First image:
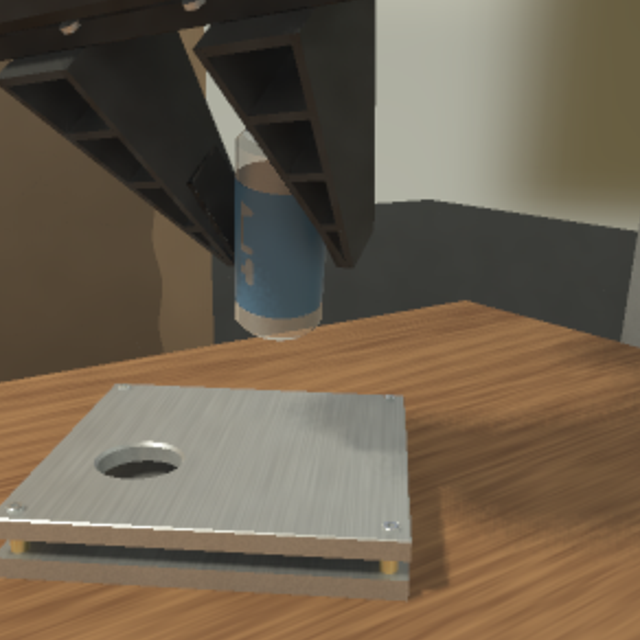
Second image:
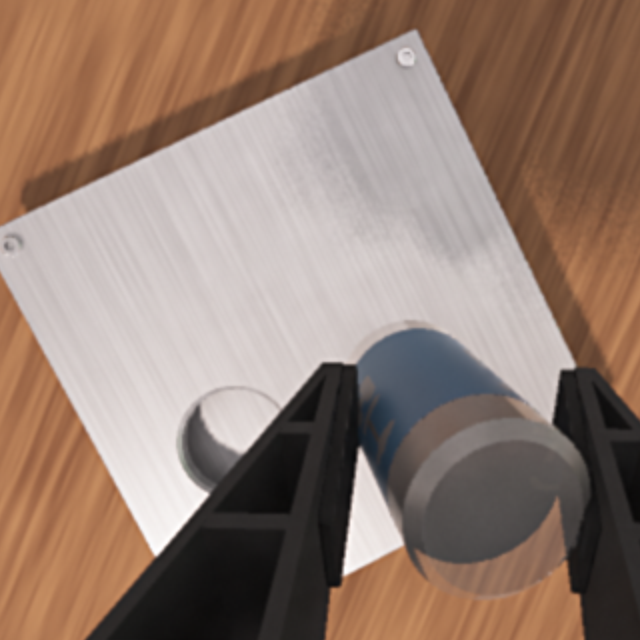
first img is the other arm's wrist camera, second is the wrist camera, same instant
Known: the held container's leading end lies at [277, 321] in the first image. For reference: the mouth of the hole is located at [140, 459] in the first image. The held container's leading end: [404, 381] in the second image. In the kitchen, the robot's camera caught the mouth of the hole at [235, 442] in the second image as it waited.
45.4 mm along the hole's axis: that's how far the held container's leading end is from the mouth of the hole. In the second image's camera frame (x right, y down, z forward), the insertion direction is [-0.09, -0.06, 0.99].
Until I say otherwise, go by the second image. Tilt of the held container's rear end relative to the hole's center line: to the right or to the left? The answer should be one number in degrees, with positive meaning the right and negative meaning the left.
10

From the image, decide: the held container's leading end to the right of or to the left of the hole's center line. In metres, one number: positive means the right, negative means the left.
0.038

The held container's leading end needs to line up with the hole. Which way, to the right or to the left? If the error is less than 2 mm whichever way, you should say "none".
Left

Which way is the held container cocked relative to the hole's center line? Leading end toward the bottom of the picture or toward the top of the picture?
Up

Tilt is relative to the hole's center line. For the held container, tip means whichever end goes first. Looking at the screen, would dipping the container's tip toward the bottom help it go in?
Yes

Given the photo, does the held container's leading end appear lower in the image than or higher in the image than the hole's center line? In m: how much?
Higher, 0.020 m

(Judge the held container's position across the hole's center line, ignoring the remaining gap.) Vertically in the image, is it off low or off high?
High

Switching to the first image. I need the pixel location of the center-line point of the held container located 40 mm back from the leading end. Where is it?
[282, 187]

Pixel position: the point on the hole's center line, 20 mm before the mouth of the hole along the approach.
[135, 399]

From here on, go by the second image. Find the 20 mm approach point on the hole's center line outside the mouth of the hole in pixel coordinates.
[220, 460]

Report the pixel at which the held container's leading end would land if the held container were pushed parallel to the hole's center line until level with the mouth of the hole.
[394, 360]

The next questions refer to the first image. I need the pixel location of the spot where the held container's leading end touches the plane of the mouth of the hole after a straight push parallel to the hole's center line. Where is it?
[278, 465]
